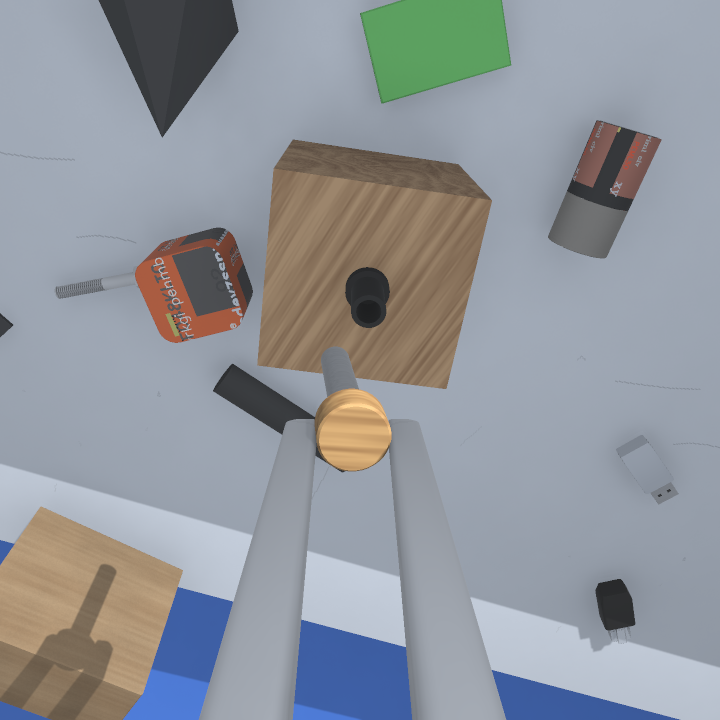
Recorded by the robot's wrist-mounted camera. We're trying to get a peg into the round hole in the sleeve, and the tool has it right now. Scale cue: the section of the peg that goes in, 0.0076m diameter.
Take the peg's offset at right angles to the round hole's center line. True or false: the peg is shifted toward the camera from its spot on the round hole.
False
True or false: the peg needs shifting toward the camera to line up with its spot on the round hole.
True
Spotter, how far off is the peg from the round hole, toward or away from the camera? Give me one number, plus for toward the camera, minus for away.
-1 mm
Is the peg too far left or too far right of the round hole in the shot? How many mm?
Left, 10 mm
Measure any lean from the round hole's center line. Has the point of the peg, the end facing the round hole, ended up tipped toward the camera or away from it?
Away from it
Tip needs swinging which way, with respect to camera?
Toward the camera.
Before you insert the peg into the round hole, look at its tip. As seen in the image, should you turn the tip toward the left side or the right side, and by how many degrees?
The right side, 6 degrees
